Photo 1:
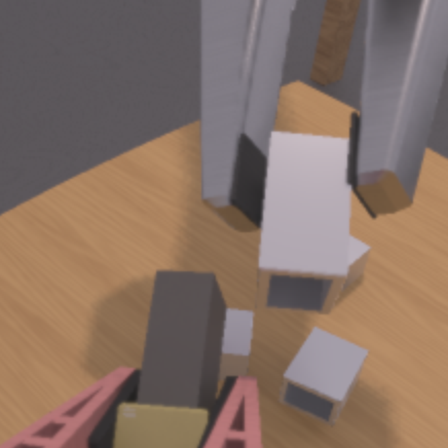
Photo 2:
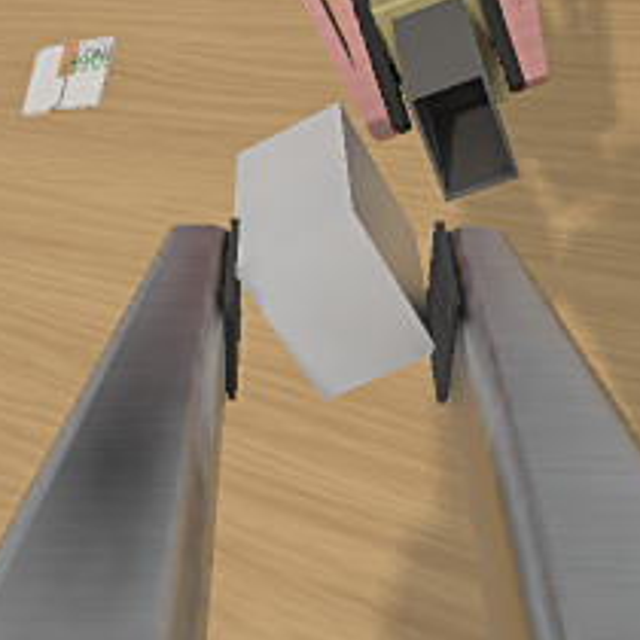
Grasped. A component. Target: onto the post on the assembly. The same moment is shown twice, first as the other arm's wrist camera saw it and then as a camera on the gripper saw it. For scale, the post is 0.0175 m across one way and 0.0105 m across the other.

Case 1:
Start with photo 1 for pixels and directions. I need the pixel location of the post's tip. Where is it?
(193, 289)
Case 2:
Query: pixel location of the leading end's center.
(297, 294)
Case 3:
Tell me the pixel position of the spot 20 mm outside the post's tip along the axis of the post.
(208, 196)
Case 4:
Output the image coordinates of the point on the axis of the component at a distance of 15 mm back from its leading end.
(302, 221)
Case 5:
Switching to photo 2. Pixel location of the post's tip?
(464, 137)
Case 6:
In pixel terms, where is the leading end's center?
(327, 192)
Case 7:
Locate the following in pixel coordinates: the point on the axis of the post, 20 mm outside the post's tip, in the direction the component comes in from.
(484, 218)
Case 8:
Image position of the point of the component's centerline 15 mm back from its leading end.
(332, 251)
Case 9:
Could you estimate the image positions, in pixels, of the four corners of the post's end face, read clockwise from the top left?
(404, 95), (483, 66), (520, 177), (445, 202)
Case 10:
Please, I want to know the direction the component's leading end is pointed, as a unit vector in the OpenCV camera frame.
[0.00, -0.57, 0.82]
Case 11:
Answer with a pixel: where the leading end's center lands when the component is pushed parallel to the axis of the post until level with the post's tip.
(327, 189)
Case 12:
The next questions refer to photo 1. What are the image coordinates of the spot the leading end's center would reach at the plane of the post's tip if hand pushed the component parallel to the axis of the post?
(297, 297)
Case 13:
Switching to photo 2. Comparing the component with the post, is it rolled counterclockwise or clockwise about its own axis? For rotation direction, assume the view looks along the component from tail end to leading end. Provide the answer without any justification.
Counterclockwise
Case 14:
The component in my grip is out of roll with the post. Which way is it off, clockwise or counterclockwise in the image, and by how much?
Counterclockwise, by 7°.
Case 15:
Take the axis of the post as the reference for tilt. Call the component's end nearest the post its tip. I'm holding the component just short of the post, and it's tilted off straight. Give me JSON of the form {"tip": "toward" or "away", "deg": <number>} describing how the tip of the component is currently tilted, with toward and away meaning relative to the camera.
{"tip": "away", "deg": 2}
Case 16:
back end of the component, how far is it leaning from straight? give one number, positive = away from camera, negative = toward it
-2°
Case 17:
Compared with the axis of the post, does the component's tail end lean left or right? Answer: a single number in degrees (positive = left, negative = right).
-1
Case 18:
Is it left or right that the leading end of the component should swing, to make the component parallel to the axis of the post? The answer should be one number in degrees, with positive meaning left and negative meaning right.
-1
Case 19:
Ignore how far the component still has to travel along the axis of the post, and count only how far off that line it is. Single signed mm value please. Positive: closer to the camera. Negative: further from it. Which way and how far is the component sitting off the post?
-4.7
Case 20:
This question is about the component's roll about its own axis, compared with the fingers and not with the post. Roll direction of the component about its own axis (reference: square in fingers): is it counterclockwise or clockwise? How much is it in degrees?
30° counterclockwise
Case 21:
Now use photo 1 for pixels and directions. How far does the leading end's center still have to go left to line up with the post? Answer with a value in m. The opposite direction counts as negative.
0.0195
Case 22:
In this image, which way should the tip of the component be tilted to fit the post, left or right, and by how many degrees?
Left, 2 degrees
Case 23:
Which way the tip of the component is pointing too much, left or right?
It points too much to the right.
